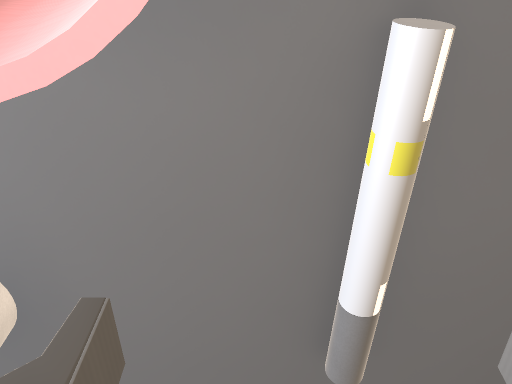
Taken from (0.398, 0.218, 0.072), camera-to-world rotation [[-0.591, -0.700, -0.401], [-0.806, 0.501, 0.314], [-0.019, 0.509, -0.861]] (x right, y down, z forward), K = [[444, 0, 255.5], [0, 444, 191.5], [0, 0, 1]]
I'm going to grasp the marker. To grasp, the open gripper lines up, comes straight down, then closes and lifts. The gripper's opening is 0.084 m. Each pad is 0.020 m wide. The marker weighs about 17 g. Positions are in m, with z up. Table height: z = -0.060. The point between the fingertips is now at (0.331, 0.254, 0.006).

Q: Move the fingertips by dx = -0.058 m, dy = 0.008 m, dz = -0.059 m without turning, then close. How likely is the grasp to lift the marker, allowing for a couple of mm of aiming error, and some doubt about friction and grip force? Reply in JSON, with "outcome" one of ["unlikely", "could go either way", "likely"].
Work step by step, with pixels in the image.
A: Open fingertips: (254, 308) and (472, 309)
Their height above the table: 0.007 m
Way in: clear.
The fingers overlap it by 0.009 m from their tips.
Width at the pads: 0.016 m
Once gripped, the pads press on it head-on.
Weight: about 17 g
Center of mass: (374, 238), 0.033 m horizontally from the middle of where it's gripped
The pads can hold that.
Answer: {"outcome": "likely"}

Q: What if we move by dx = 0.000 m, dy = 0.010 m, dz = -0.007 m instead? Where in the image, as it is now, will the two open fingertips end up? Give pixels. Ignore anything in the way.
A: (96, 325) and (452, 328)

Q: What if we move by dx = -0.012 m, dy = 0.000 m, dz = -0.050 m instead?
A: (189, 234) and (450, 235)
